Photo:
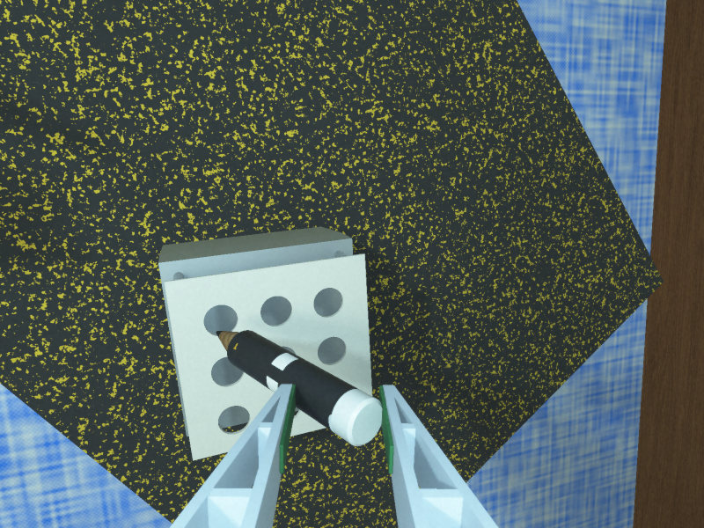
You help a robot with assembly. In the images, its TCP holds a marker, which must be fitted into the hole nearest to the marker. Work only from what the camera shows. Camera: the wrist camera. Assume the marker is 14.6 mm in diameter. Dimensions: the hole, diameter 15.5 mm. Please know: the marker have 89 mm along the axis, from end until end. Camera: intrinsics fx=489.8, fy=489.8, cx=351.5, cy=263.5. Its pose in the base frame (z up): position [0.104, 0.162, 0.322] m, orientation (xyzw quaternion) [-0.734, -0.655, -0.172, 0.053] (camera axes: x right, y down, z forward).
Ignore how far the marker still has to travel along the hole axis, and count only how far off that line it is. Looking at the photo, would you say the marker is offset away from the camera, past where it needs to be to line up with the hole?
No
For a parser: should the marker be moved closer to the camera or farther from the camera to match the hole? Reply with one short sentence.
It should be moved farther from the camera.
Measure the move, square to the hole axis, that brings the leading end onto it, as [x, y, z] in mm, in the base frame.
[4.3, 2.9, -0.3]
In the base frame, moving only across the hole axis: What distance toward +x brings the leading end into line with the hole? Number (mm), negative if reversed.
4.3
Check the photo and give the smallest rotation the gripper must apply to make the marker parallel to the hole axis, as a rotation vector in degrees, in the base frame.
[24, -3, -2]
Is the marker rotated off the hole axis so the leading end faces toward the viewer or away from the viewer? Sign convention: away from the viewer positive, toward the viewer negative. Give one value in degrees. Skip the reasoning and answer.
-5.4
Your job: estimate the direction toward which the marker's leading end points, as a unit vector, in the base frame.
[-0.12, -0.40, -0.91]
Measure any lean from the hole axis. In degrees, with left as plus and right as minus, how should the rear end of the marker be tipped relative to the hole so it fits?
+23.3°
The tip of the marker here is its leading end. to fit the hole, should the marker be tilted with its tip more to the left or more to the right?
right
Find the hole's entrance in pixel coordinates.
(221, 320)
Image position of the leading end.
(217, 332)
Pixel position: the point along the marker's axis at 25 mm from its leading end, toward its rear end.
(249, 351)
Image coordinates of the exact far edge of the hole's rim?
(224, 335)
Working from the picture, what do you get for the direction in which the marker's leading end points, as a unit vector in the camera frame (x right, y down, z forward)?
[-0.68, -0.20, 0.70]
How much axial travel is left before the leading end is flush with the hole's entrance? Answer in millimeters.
25.8 mm
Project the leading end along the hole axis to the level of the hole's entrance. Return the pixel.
(213, 312)
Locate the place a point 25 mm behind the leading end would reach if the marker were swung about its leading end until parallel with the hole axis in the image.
(222, 356)
